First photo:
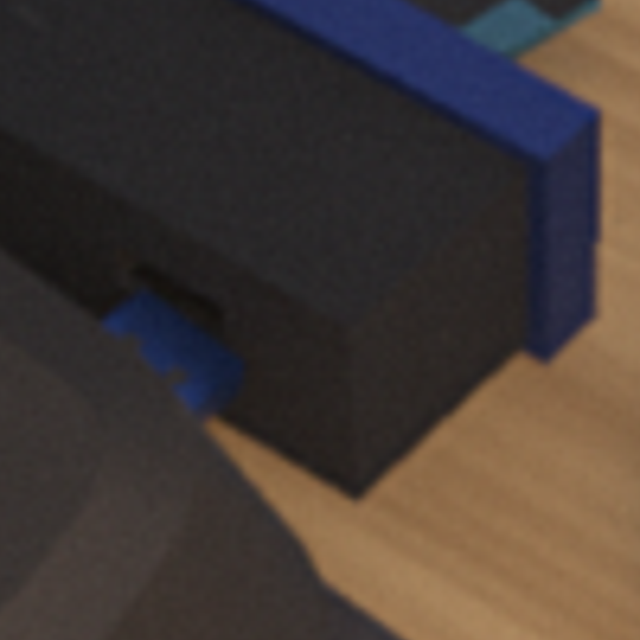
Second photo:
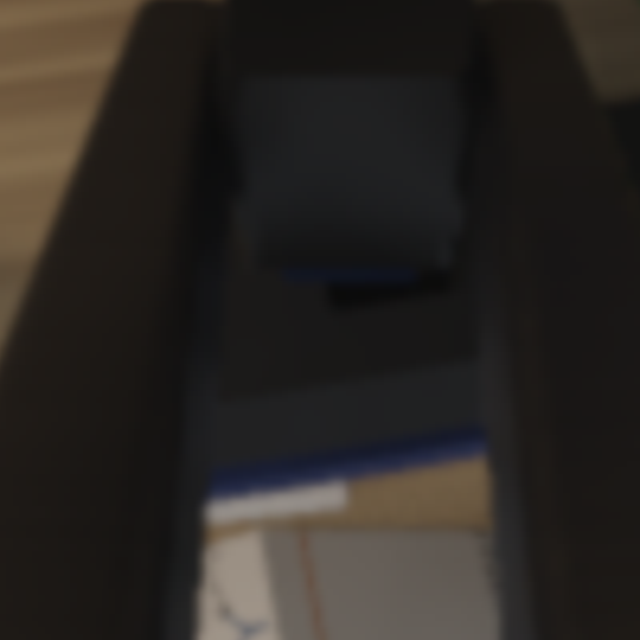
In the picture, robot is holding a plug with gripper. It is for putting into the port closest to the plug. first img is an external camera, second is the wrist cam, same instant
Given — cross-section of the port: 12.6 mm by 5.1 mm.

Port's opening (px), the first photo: (170, 295)
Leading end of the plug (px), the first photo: (192, 339)
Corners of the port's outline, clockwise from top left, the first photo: (115, 243), (223, 307), (226, 347), (118, 284)
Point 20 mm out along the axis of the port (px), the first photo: (22, 426)
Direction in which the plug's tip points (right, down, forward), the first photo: [0.59, -0.61, 0.52]
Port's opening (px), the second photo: (393, 275)
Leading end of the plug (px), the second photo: (349, 258)
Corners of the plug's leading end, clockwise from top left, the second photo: (284, 234), (415, 234), (415, 281), (283, 281)
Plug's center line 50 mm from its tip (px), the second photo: (349, 26)
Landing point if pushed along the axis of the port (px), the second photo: (349, 264)
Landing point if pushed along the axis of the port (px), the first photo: (204, 328)
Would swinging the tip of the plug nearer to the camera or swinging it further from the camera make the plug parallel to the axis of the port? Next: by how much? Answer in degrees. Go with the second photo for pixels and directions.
Nearer, 2°
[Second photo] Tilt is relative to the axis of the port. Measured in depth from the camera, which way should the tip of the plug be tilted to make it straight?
Toward the camera
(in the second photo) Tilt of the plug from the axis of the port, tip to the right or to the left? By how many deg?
Right, 1°
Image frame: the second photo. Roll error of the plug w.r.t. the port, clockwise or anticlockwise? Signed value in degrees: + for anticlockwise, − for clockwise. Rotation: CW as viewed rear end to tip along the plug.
-10
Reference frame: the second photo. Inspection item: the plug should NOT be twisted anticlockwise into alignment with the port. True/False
False
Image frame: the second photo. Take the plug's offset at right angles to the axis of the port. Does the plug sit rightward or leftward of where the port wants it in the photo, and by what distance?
Leftward, 4.1 mm
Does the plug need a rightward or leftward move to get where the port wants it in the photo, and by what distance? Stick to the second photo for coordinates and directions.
Rightward, 4.1 mm
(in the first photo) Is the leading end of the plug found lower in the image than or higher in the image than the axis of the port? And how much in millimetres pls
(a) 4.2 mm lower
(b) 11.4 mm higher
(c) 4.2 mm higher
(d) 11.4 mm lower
a
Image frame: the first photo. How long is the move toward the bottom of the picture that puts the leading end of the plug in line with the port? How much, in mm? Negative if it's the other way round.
-4.2
